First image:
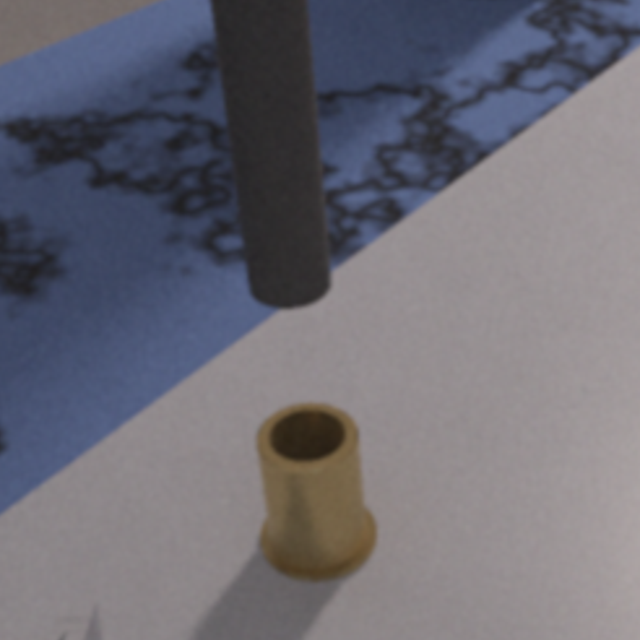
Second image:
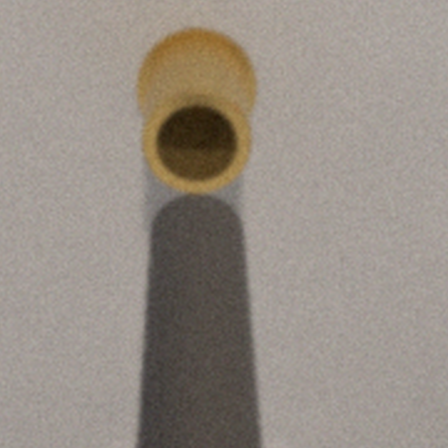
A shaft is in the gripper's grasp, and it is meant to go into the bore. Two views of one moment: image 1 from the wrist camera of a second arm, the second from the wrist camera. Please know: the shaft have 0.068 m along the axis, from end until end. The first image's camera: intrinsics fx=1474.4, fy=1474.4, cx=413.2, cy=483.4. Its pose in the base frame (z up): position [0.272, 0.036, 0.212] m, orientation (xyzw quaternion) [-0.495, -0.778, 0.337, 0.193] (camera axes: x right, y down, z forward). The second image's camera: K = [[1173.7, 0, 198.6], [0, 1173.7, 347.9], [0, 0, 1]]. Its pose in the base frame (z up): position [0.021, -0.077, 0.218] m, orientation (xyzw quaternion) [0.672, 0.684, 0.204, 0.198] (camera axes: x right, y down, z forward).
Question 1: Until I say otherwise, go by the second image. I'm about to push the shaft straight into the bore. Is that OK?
Yes. It's lined up and straight, so guide it straight in.
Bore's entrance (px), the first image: (307, 435)
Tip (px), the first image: (290, 283)
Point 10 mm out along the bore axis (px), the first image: (302, 394)
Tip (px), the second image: (197, 236)
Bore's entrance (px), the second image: (196, 144)
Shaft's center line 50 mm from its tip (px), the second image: (199, 441)
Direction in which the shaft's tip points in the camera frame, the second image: [-0.01, -0.54, 0.84]
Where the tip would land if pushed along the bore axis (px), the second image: (196, 143)
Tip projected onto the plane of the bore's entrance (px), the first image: (307, 434)
